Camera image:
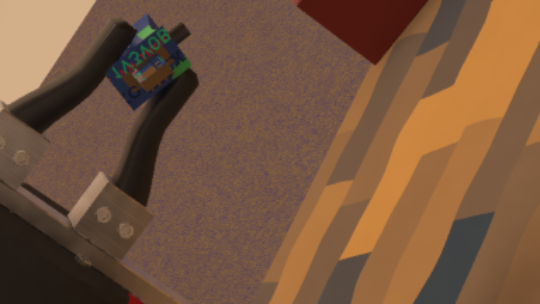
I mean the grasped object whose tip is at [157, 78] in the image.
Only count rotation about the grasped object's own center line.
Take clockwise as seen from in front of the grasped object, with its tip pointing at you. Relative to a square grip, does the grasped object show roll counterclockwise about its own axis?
no
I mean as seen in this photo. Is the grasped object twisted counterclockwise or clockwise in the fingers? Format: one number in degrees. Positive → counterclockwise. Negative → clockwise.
-16
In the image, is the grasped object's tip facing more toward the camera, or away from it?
toward
